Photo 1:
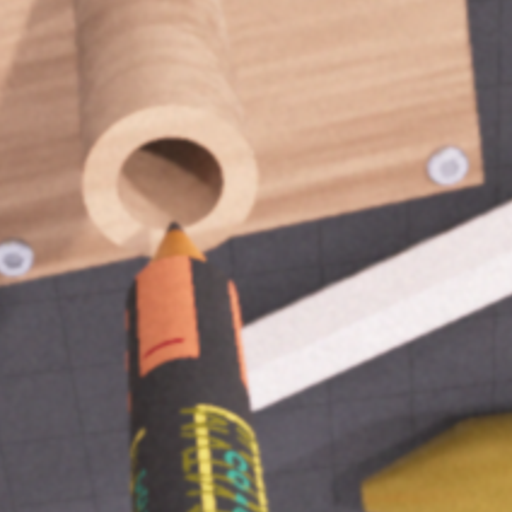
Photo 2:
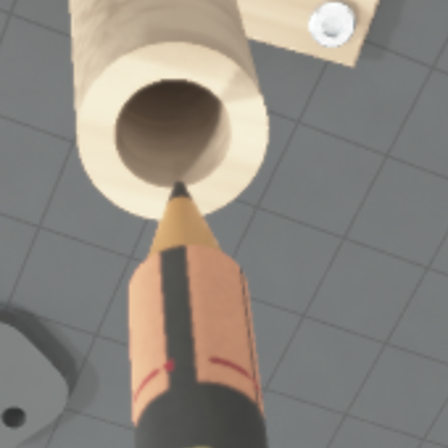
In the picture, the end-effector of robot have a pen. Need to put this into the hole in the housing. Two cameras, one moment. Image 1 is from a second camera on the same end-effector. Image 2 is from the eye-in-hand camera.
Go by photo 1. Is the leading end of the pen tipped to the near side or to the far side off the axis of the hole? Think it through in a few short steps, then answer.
Leading end at (174, 225)
30 mm back along its center line: (188, 382)
If it were straight, that would be at (198, 413)
The difference has a component of 30.3 px to the near side
At about 9.39 px/mm, that's 30.3 / 9.39 = 3.2 mm
Its rear end leans asin(3.2 / 30) = 6° that way, so its leading end points to the far side
Answer: Far side
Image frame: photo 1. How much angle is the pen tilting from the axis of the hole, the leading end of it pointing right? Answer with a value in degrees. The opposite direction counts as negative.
1
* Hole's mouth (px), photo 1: (170, 184)
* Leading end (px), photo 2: (179, 185)
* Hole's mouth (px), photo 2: (173, 134)
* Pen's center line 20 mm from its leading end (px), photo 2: (190, 319)
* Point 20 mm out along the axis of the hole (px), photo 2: (189, 235)
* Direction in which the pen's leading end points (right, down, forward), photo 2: [-0.07, -0.70, 0.72]
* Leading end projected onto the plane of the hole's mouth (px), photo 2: (172, 141)
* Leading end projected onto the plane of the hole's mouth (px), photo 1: (167, 178)
